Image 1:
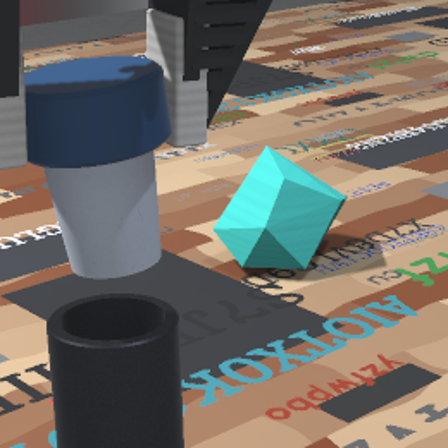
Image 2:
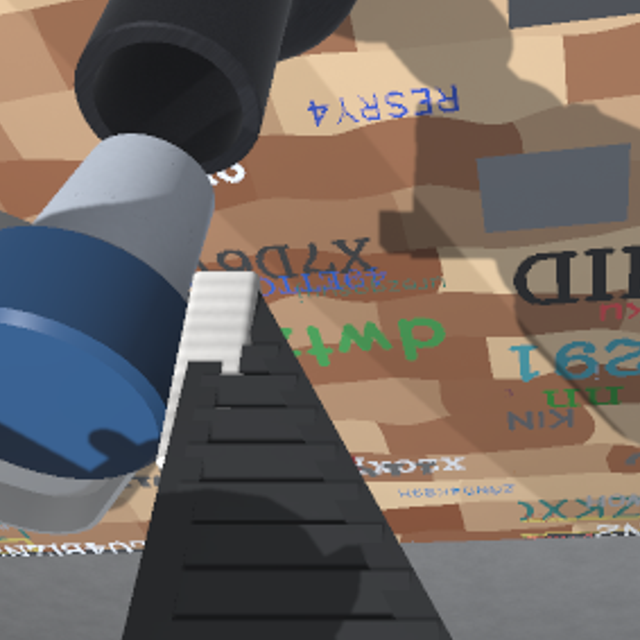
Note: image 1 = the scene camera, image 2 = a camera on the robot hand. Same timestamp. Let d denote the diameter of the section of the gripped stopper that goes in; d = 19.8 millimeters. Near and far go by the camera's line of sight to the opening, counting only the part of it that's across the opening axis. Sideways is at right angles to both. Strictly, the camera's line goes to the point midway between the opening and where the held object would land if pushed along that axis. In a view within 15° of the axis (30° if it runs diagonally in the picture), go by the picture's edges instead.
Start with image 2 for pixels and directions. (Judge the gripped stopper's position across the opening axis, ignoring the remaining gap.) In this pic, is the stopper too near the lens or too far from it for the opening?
Too far
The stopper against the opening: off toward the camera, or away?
away
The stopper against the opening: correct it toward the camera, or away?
toward the camera
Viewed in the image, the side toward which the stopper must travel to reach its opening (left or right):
Left
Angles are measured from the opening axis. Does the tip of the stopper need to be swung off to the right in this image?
No.
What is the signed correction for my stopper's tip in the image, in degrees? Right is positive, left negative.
-5.8°
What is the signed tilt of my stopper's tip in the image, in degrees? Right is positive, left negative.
5.8°
